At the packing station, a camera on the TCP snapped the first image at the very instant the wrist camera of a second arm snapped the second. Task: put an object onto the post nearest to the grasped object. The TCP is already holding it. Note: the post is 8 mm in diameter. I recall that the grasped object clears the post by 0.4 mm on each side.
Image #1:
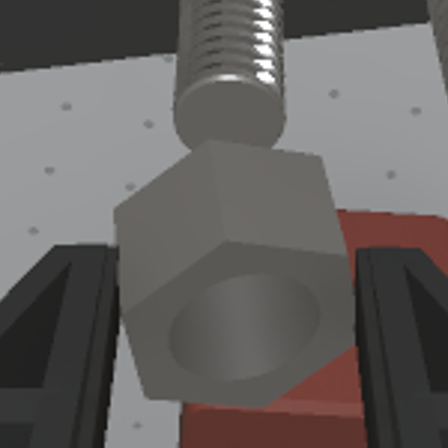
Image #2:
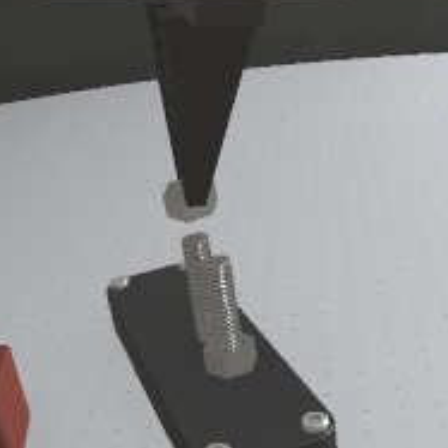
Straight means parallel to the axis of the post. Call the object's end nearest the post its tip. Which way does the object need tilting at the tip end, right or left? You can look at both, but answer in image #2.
Left
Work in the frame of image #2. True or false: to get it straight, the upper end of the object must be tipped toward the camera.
False
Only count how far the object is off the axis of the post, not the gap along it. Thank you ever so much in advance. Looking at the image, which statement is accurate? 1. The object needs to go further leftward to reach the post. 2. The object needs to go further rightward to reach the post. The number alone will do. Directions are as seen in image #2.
1
